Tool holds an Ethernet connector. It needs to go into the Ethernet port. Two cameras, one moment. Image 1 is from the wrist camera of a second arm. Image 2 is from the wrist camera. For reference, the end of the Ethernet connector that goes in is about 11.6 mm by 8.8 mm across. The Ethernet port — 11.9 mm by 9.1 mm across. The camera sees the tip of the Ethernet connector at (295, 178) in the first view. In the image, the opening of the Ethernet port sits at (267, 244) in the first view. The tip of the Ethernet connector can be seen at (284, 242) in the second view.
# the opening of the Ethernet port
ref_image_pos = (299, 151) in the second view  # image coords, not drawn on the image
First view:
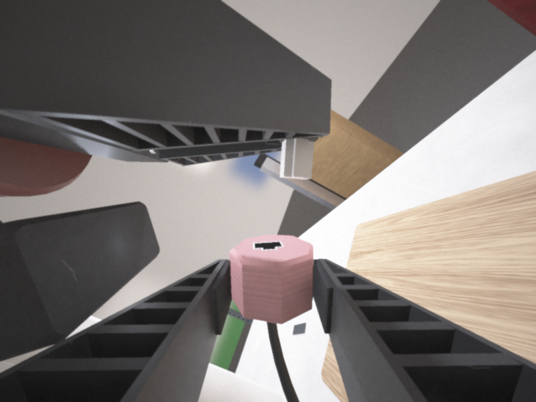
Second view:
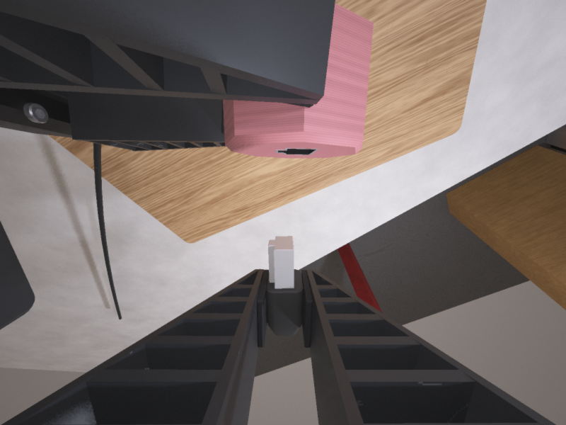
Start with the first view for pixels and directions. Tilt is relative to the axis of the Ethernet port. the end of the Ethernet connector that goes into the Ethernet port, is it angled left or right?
left
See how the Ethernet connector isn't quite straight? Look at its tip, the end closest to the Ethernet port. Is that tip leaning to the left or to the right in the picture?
Left
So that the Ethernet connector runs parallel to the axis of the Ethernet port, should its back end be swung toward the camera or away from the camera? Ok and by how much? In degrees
Toward, 2°
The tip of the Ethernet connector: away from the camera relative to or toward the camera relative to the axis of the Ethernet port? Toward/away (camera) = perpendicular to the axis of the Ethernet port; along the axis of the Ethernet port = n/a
Toward
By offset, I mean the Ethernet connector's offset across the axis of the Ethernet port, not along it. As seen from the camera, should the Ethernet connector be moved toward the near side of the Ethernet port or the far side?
far
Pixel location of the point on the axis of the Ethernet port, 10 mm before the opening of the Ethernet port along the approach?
(267, 222)
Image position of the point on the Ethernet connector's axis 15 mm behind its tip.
(297, 141)
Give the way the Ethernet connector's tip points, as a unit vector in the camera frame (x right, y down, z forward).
[-0.07, 1.00, 0.07]
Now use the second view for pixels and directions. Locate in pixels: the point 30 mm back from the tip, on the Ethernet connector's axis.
(285, 311)
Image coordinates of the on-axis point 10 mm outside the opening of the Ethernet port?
(298, 190)
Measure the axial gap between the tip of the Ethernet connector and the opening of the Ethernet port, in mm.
29.2 mm
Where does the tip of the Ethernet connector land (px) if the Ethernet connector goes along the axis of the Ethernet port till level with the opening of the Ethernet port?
(285, 156)
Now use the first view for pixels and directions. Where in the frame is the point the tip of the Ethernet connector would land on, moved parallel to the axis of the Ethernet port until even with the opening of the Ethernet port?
(295, 245)
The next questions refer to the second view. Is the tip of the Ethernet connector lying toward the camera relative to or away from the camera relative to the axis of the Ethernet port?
Away
